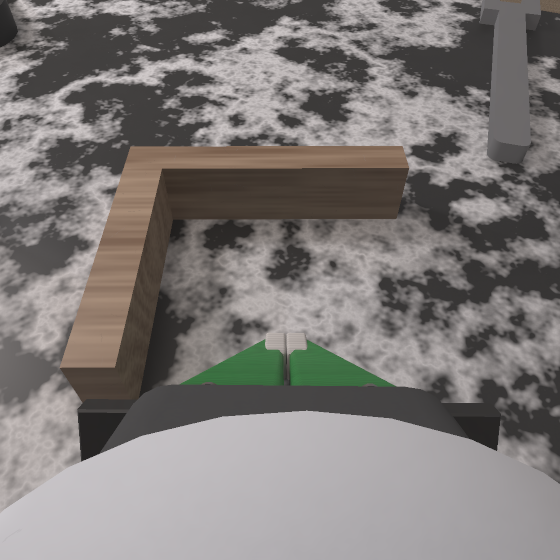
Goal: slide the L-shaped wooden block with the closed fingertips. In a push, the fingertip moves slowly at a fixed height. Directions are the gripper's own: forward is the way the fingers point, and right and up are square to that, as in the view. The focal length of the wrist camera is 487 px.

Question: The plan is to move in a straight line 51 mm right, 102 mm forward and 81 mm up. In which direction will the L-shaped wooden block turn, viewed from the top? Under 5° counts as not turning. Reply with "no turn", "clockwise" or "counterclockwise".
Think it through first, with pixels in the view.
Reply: The push goes from (285, 345) to (384, 134).
In the view, it goes mostly up.
The center of mass is at (212, 220). Projected to the push's height, it's at (214, 233).
The push's line passes right of the center of mass.
Pushing up, right of the center of mass, turns it counterclockwise.
Answer: counterclockwise
